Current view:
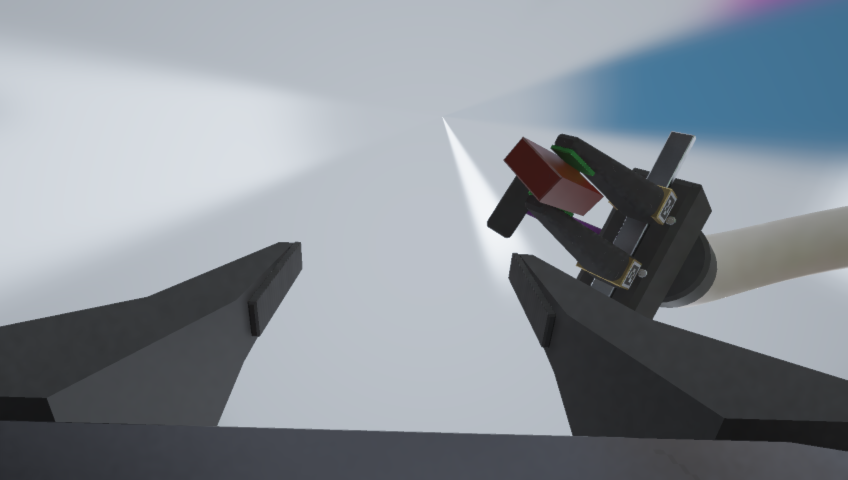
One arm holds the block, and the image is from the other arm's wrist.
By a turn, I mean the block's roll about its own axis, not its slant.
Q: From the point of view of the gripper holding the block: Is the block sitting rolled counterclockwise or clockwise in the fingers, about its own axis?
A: counterclockwise
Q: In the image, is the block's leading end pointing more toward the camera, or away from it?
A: toward
